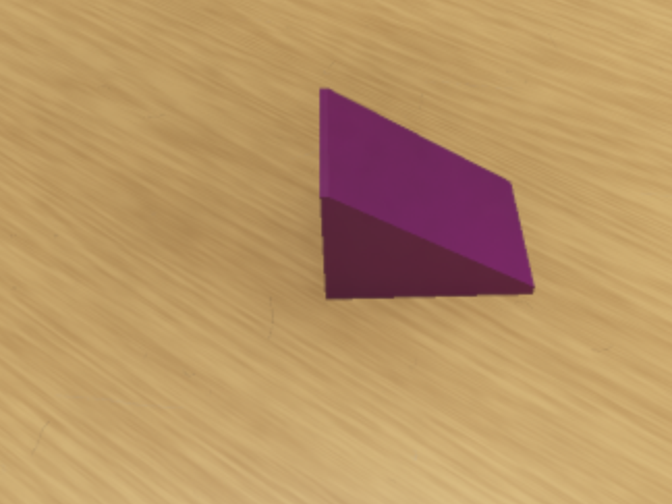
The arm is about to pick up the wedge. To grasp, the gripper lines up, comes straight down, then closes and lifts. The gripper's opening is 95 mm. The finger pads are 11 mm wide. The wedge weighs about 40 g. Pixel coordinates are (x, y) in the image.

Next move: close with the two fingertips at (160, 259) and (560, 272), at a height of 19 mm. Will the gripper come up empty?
Yes
